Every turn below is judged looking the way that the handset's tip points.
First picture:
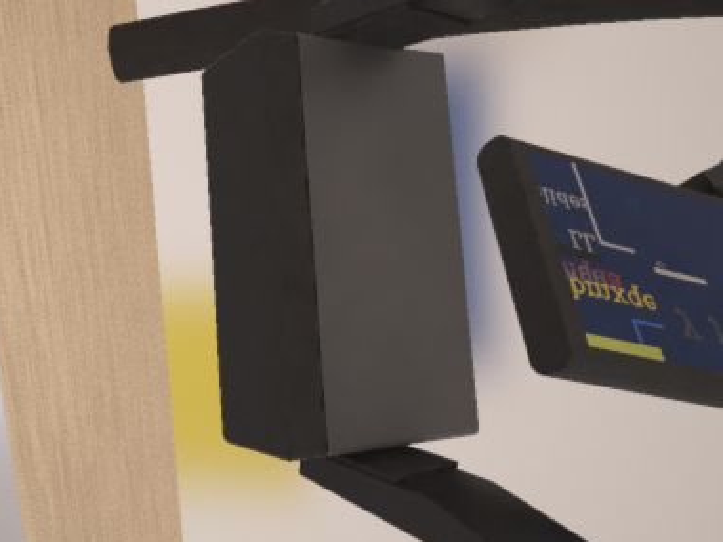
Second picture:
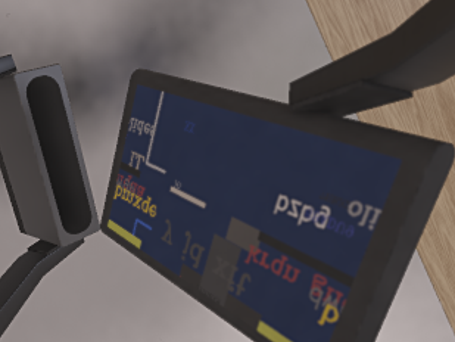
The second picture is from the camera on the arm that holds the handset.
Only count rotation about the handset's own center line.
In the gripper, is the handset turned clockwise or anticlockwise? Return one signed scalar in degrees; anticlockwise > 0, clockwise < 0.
2.0
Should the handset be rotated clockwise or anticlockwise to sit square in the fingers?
clockwise
